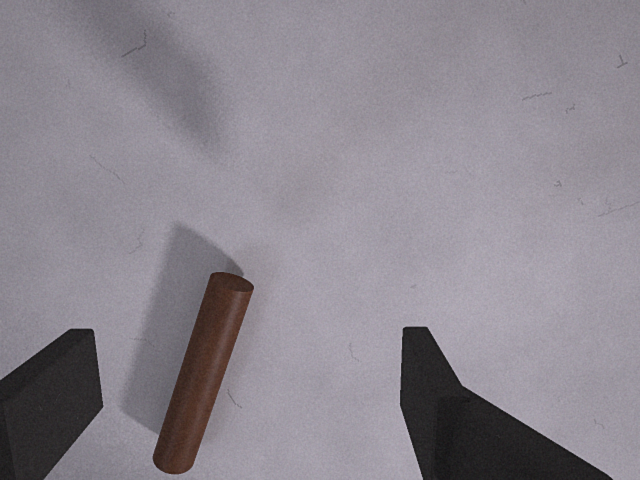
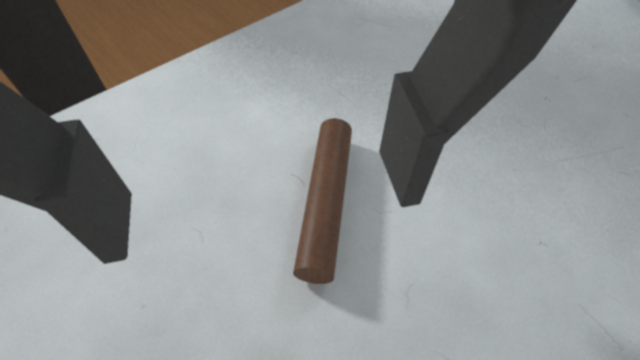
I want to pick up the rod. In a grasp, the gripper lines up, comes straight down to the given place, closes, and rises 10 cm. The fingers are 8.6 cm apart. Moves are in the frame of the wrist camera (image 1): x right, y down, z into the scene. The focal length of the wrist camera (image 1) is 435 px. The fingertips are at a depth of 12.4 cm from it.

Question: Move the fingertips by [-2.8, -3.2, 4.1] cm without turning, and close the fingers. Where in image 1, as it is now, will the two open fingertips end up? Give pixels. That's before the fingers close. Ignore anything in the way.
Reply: [81, 253] and [307, 251]

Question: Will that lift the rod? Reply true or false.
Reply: false
